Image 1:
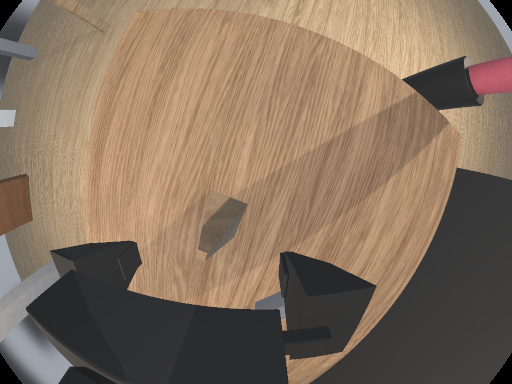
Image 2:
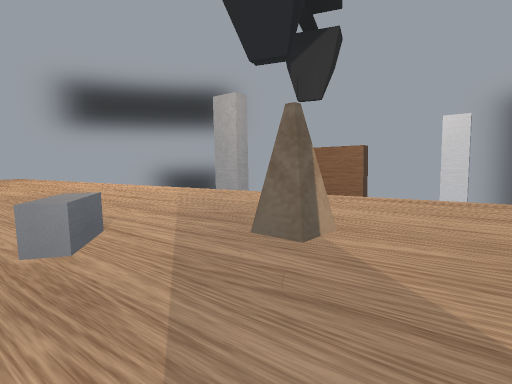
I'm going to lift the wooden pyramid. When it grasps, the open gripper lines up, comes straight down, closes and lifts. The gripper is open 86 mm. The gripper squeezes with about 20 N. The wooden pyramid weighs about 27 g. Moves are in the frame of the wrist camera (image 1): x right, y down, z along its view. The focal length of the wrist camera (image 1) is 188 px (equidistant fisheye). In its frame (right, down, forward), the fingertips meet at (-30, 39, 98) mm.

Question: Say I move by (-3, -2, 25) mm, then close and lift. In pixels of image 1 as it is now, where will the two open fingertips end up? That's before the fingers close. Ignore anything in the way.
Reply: (153, 241) and (269, 248)

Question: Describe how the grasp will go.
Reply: It's held firmly, and lifts cleanly.
